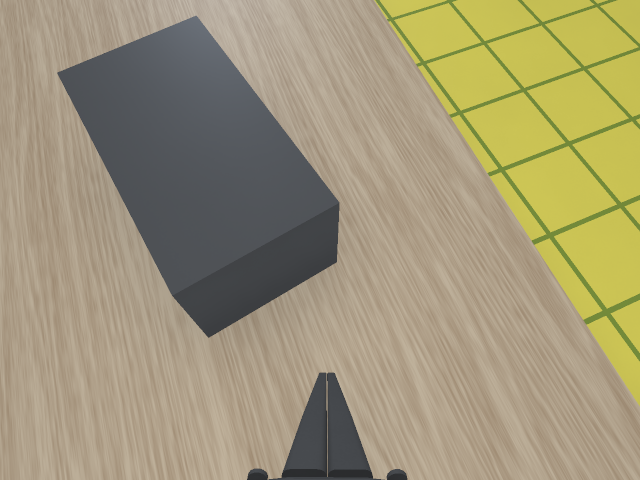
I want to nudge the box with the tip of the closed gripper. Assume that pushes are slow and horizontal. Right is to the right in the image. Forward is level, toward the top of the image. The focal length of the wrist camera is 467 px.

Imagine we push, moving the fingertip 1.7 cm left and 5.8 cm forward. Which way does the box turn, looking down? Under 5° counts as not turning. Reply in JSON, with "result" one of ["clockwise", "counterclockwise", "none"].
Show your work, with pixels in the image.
The push goes from (326, 378) to (286, 236).
In the image, it goes mostly up.
The center of mass is at (202, 171). Projected to the push's height, it's at (207, 184).
The push's line passes right of the center of mass.
Pushing up, right of the center of mass, turns it counterclockwise.
Answer: {"result": "counterclockwise"}

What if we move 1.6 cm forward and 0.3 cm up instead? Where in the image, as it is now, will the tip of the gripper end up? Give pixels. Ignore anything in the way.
(326, 331)
